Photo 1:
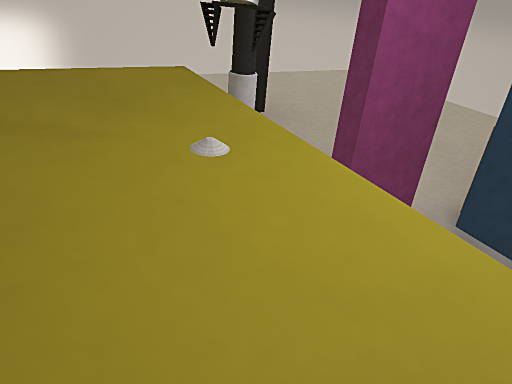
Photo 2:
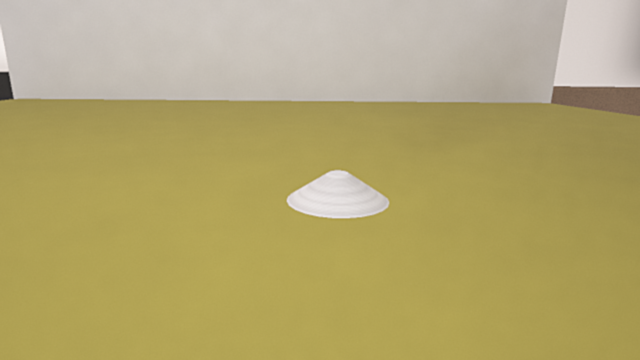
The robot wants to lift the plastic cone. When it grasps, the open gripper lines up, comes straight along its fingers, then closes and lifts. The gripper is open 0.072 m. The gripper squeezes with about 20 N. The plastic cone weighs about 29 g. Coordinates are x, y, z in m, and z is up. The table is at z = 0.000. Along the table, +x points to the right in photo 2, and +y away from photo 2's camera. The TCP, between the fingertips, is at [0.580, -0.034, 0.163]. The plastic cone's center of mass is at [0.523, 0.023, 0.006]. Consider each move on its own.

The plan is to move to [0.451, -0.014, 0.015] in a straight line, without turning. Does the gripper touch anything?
No

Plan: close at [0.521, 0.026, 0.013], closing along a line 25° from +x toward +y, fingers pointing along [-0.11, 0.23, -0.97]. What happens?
It slips out of the fingers as they lift.

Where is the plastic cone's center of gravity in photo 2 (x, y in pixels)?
[338, 191]

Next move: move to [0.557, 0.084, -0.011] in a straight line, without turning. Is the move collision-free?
No.

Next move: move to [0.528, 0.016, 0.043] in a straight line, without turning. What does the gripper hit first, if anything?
Nothing
